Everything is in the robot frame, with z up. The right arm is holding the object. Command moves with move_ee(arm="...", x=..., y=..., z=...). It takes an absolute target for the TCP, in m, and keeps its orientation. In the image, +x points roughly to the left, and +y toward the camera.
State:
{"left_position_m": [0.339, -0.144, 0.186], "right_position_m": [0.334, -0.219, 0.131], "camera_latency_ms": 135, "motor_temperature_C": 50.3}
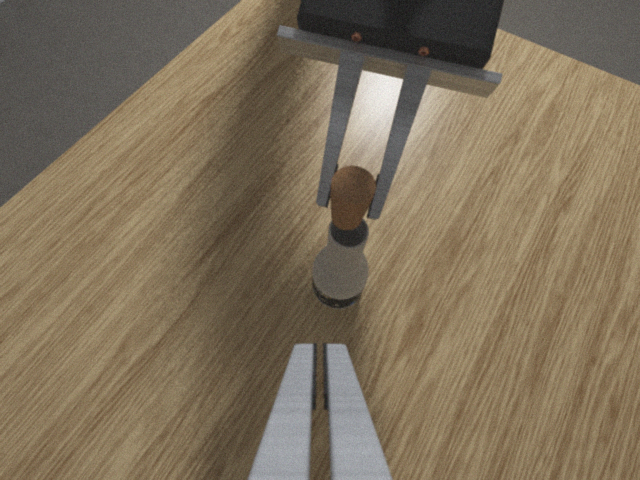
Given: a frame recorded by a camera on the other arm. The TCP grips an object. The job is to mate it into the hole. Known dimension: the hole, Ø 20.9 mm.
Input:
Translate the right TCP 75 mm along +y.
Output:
move_ee(arm="right", x=0.334, y=-0.144, z=0.131)

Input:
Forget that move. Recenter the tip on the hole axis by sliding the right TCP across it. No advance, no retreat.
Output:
move_ee(arm="right", x=0.332, y=-0.214, z=0.131)
